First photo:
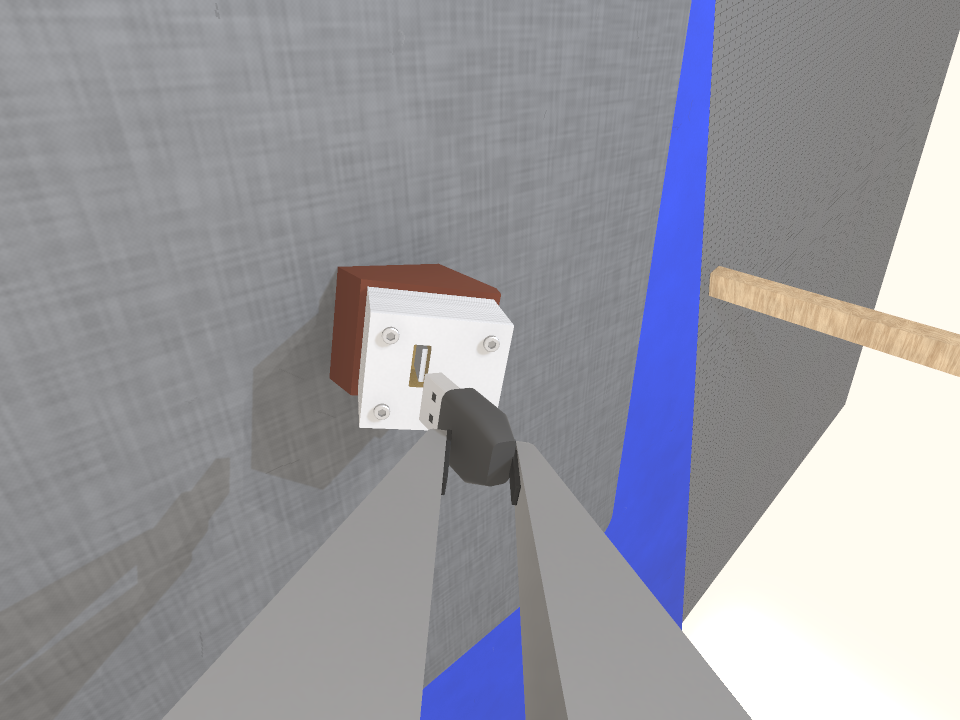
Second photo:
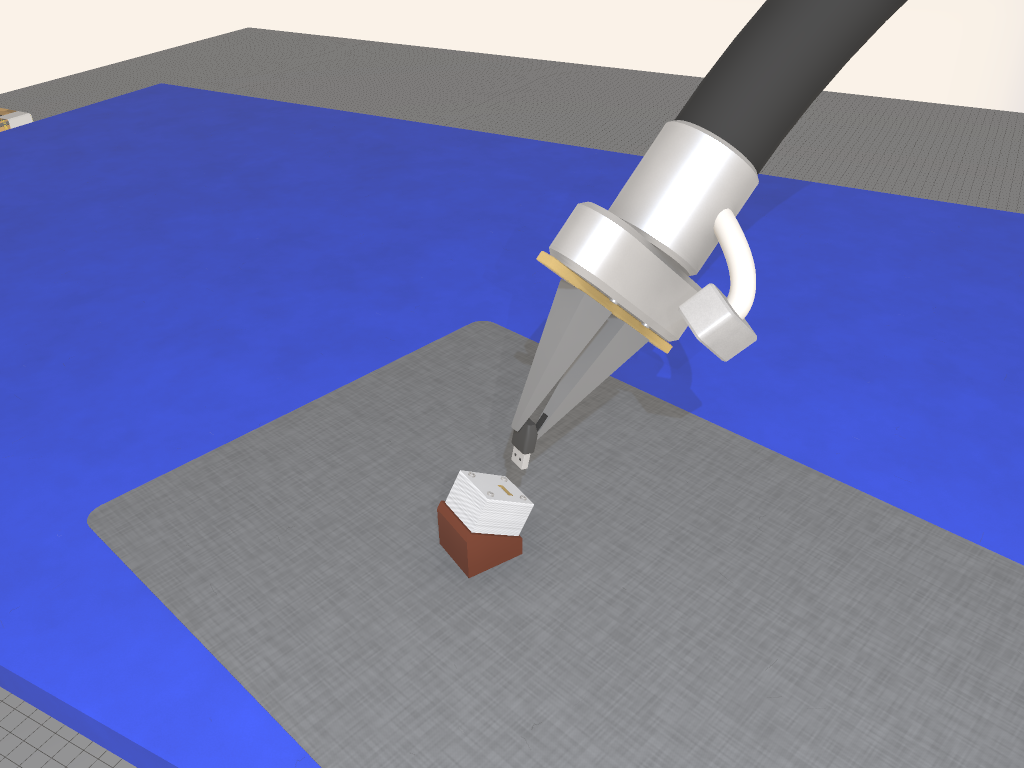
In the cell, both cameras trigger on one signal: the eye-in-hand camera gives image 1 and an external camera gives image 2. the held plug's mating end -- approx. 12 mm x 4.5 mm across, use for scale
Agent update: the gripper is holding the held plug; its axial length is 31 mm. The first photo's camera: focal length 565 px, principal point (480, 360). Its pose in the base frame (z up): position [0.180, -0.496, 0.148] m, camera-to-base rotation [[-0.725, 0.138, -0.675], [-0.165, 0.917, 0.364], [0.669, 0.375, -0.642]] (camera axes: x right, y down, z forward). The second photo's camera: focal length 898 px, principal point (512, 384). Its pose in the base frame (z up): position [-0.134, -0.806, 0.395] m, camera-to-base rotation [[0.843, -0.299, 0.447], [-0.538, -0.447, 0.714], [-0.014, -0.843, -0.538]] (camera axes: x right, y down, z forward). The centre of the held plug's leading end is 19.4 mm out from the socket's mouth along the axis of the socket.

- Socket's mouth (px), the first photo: (420, 366)
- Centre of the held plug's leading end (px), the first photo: (430, 396)
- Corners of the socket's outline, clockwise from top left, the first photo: (414, 344), (431, 345), (425, 387), (408, 386)
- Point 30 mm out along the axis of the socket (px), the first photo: (436, 422)
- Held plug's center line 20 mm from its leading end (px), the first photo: (473, 437)
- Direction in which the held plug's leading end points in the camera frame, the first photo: [-0.52, -0.37, 0.77]
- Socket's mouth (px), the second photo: (505, 490)
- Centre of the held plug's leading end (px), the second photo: (519, 464)
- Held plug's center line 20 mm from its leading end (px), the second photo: (524, 436)
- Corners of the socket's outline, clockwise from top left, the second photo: (497, 484), (502, 485), (513, 495), (507, 495)
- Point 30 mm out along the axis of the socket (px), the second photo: (525, 448)
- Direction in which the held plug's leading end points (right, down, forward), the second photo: [-0.17, 0.88, 0.45]
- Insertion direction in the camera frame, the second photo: [-0.41, 0.88, 0.24]
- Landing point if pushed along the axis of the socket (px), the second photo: (506, 491)
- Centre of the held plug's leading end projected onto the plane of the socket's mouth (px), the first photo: (420, 363)

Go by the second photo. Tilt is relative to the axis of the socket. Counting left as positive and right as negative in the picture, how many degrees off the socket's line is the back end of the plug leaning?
12°

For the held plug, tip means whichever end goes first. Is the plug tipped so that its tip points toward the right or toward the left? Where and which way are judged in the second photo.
Its tip points toward the right.

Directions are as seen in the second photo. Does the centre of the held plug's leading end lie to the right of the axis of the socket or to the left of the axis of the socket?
Right

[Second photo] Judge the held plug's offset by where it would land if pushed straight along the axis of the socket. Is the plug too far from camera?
No

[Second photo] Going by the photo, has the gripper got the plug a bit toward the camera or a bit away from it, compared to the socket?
A bit toward the camera, 1 mm.

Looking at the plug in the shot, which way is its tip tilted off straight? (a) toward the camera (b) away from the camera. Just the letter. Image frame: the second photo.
b

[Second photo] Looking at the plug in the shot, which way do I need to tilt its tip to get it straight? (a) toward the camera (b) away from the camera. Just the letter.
a

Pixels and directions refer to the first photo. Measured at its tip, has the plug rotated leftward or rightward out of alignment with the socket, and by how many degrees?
Leftward, 18°

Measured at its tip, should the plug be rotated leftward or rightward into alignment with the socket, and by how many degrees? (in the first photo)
Rightward, 18°
